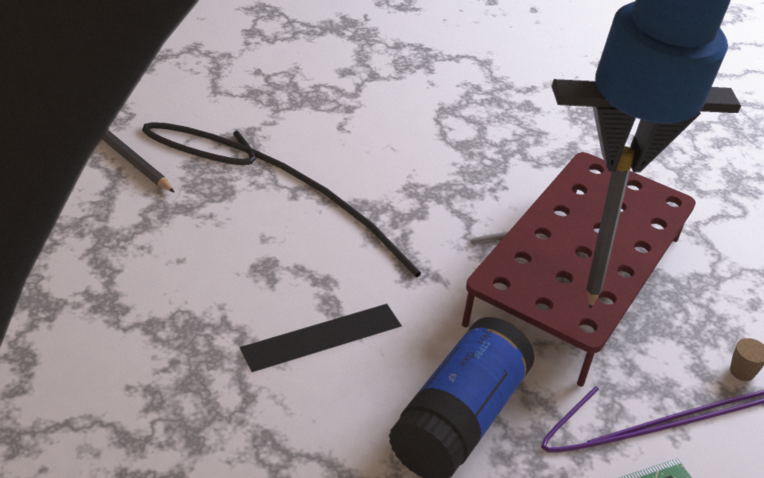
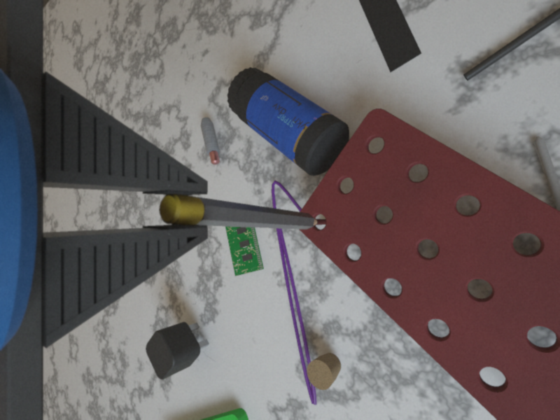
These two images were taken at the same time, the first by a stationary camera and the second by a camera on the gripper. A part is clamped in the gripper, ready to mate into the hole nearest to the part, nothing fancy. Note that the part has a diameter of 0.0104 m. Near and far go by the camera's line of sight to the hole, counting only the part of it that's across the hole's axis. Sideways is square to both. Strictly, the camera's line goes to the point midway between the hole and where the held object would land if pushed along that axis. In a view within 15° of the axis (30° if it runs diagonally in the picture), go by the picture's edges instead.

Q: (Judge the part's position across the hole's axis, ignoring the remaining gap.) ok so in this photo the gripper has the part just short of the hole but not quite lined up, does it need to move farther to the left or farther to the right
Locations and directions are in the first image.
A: farther to the right
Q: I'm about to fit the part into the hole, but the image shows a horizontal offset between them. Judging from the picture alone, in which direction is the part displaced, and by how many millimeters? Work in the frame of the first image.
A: Left, 2.1 mm.
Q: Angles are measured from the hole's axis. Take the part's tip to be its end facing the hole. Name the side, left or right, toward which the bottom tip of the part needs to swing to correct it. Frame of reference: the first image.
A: left
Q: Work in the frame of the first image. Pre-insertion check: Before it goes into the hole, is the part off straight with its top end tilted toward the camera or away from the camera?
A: Its top end is tilted 2° away from the camera.
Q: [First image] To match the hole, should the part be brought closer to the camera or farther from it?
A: Closer
